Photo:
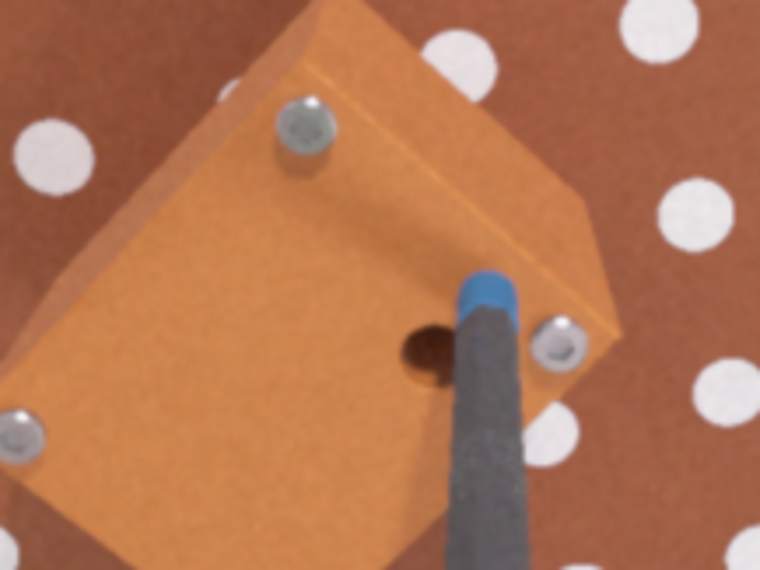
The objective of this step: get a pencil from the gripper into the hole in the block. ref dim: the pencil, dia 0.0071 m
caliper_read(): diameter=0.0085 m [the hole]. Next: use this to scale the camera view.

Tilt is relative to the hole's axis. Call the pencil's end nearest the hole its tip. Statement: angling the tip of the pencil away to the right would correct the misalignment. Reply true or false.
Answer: false

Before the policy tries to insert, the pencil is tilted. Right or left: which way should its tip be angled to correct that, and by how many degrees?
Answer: Left, 2 degrees

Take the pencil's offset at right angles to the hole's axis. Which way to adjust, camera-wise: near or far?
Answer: Far.

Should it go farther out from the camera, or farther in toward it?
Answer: Farther out from the camera, 7.9 mm.

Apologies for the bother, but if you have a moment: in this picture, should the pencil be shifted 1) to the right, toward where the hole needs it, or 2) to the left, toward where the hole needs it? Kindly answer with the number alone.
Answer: 2

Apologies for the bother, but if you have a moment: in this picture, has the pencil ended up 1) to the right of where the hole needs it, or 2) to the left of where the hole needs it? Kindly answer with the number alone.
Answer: 1

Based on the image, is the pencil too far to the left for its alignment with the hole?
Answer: No
